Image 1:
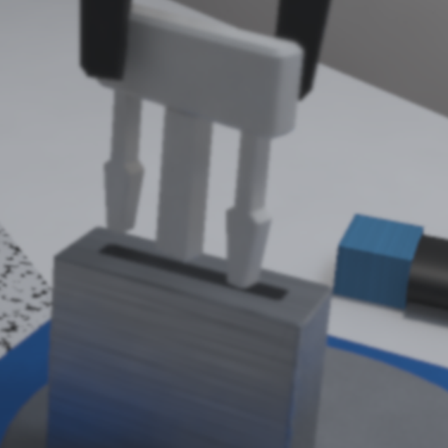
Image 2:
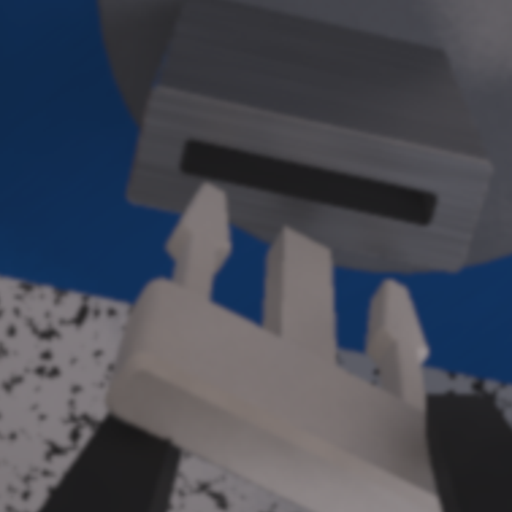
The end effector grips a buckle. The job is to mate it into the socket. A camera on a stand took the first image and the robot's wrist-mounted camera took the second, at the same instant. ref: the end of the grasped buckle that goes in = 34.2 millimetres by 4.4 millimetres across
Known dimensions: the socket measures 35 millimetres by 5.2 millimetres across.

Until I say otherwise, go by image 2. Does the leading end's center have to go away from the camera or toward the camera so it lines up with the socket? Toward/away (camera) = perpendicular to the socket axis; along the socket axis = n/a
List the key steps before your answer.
Image 2: leading end at (299, 249), socket at (309, 183)
Image 1: leading end at (178, 253), socket at (190, 270)
Let g be the gap along the axis, d the offset away from image 2's camera, and s the offset to the right in image 2
s ≈ -1.4 mm
In image 2 it looks 8.4 mm out along the axis: 0.45 g + 0.89 d + 0.01 s = 8.4
In image 1 it looks 2.7 mm out along the axis: 0.91 g - 0.42 d - 0.06 s = 2.7
Solving: g = 5.9 mm, d = 6.5 mm
=> Toward
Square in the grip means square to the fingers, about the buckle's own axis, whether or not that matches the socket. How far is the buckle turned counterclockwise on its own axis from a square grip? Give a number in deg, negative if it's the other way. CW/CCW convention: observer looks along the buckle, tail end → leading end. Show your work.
Across its leading end, its midline runs from (195, 195) to (400, 302)
Square in the fingers, that would run from (180, 249) to (417, 249)
So it's rolled about 30° clockwise
=> -30
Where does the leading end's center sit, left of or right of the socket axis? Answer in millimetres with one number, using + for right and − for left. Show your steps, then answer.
Leading end at (299, 249), socket at (309, 183)
Gap along the axis ≈ 5.9 mm
Pushed straight in, it lands at (299, 227)
Its miss has a component of 10.0 px left
Scale that way ≈ 7.43 px/mm
Offset = 10.0 / 7.43 = 1.3 mm
=> -1.3
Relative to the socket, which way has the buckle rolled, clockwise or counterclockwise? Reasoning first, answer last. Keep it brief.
Across its leading end, its midline runs from (195, 195) to (400, 302)
Matched to the socket, that would run from (183, 224) to (413, 274)
So it's rolled about 17° clockwise
=> Clockwise
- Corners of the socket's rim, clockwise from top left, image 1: (96, 252), (109, 242), (290, 290), (280, 301)
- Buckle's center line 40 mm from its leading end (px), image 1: (195, 23)
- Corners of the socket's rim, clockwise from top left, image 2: (185, 137), (440, 193), (429, 228), (177, 172)
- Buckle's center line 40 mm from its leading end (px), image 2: (297, 474)
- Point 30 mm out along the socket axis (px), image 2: (311, 312)
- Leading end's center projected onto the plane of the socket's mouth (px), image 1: (176, 285)
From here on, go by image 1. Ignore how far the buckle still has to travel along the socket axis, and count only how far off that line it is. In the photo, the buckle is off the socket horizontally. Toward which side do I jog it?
The right side
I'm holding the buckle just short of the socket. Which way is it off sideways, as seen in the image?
Left.
